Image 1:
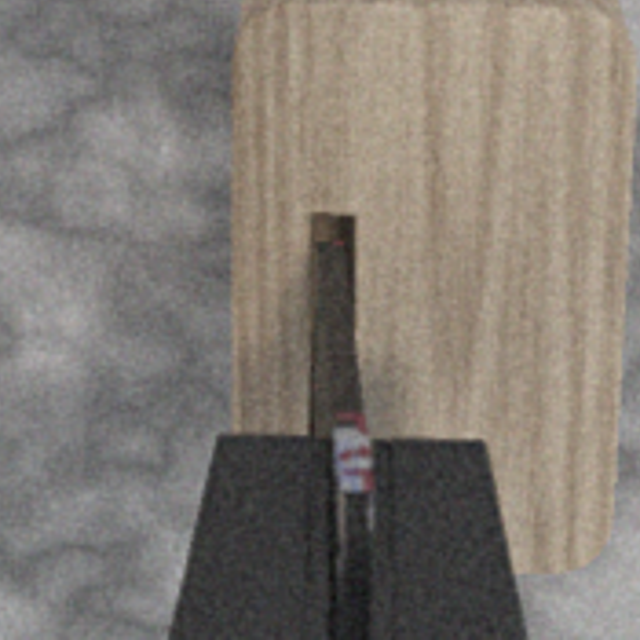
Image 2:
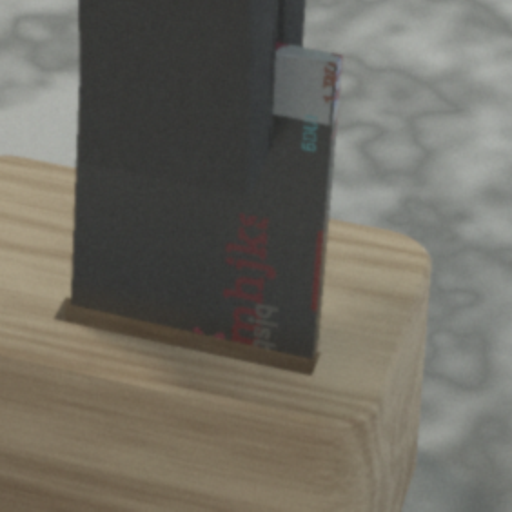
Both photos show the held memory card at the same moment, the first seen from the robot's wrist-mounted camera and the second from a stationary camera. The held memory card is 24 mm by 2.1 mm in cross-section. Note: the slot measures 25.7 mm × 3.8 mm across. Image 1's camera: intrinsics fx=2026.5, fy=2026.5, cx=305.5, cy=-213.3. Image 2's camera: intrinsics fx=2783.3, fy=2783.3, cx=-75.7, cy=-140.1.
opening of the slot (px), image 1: [331, 359]
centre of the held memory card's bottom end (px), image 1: [328, 376]
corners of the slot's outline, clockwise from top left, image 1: [309, 212], [357, 213], [352, 499], [306, 498]
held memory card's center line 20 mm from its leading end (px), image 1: [343, 533]
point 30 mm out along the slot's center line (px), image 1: [323, 600]
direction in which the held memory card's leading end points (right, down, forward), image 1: [-0.04, -0.27, 0.96]
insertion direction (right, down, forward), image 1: [0.03, -0.26, 0.97]
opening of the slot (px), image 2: [185, 335]
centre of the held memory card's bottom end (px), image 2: [192, 327]
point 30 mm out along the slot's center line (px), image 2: [191, 74]
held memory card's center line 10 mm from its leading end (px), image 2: [198, 238]
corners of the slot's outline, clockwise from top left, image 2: [65, 296], [321, 351], [311, 376], [53, 319]
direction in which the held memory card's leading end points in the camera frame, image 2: [-0.01, 0.90, 0.43]
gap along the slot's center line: 1 mm
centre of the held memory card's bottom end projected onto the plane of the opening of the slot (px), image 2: [192, 338]
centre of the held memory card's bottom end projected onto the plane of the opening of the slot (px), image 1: [328, 367]
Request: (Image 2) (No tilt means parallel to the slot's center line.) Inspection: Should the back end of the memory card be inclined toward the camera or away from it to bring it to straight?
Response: The back end should be inclined 4° toward the camera.
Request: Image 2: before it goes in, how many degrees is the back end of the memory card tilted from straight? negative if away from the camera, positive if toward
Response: -4°
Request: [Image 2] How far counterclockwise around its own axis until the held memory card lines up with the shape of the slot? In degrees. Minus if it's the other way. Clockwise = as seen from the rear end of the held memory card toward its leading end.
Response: 0
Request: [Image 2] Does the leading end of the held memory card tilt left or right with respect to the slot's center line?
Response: left
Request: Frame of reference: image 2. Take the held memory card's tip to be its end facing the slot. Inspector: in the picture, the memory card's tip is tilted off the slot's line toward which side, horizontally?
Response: Left
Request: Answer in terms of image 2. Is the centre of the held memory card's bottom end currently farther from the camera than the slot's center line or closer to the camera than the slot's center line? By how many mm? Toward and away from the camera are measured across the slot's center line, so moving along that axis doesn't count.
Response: 0 mm
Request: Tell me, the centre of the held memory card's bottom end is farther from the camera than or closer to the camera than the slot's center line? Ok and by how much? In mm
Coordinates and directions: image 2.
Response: 0 mm
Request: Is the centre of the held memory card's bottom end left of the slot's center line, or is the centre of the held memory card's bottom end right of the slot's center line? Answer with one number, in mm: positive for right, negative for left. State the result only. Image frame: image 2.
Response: 1
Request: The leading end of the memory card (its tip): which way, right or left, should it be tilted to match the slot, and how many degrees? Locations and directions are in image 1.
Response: Right, 4°
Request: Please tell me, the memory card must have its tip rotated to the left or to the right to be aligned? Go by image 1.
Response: To the right.
